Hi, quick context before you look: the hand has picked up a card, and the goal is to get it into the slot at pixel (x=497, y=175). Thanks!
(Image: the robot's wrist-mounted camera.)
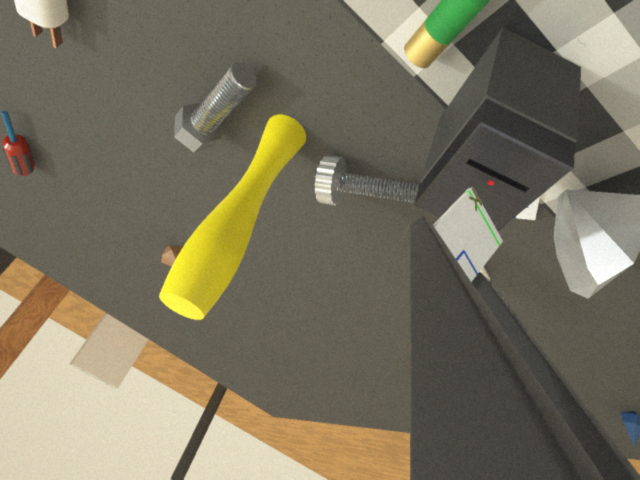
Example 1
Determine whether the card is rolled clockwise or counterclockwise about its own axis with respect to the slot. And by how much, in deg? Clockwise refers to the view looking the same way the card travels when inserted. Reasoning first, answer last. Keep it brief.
Across its leading end, its midline runs from [470, 187] to [500, 241]
Matched to the slot, that would run from [461, 193] to [511, 236]
So it's rolled about 24° clockwise
Final answer: clockwise, 24 degrees
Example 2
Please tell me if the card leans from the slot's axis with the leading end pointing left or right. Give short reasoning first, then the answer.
Leading end at [485, 214]
20 mm back along its center line: [460, 244]
If it were straight, that would be at [477, 257]
The difference has a component of 19.2 px left
At about 3.02 px/mm, that's 19.2 / 3.02 = 6.4 mm
Its tail end leans asin(6.4 / 20) = 19° that way, so its leading end points right
Final answer: right
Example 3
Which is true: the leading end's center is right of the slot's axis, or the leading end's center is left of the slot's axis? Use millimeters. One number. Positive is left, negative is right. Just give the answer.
1.5
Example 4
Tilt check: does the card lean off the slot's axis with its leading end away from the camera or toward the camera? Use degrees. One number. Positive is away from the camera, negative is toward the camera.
11
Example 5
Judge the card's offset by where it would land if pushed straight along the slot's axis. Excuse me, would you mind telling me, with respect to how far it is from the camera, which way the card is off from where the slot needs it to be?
Too far from the camera
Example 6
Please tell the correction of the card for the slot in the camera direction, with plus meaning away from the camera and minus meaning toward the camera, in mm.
-11.0 mm
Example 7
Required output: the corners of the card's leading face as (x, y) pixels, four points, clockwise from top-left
[468, 188], [473, 187], [503, 241], [498, 241]
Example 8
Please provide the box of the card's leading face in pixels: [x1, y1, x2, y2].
[468, 187, 503, 241]
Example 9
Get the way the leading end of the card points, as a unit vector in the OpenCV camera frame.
[0.64, -0.54, 0.54]
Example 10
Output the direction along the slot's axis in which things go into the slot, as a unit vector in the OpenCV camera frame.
[0.34, -0.76, 0.55]
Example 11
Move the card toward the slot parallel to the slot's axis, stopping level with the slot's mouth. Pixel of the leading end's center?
[489, 196]
